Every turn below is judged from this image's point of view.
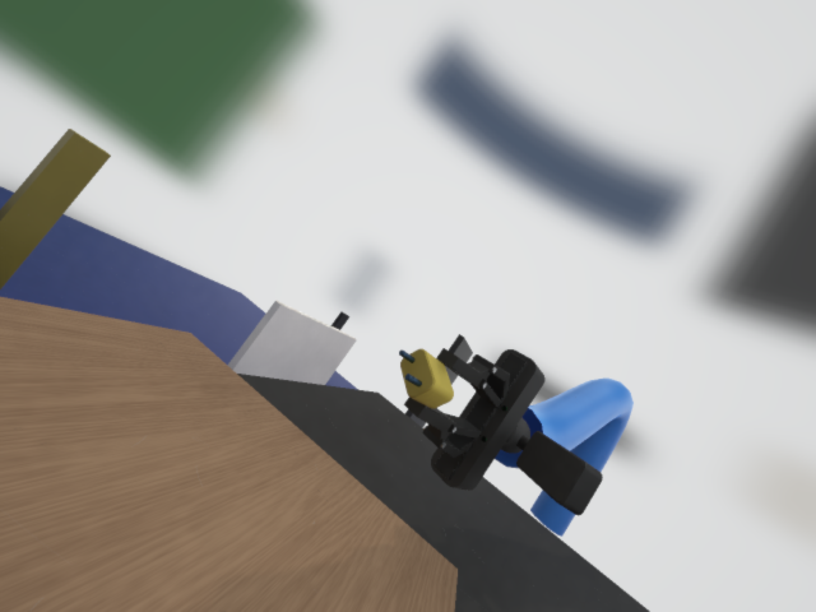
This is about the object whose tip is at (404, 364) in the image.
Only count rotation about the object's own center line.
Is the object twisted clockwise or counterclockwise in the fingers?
clockwise
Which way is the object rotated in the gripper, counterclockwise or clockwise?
clockwise
